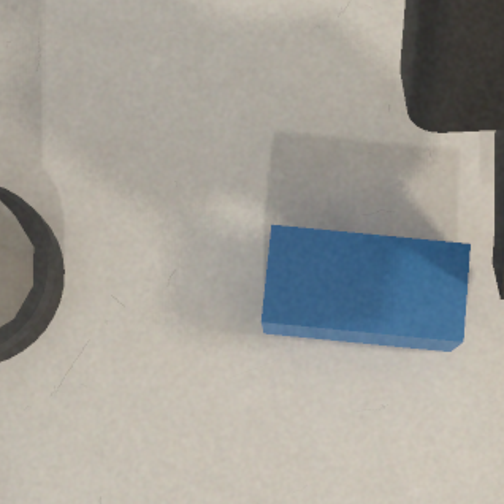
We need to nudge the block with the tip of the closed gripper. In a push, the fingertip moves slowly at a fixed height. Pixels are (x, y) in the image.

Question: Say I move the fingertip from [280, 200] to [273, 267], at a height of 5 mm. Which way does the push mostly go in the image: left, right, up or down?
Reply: down

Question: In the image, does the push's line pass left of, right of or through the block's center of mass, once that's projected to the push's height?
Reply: Left of it

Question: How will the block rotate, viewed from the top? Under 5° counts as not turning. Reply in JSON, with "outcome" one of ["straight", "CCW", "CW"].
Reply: {"outcome": "CCW"}
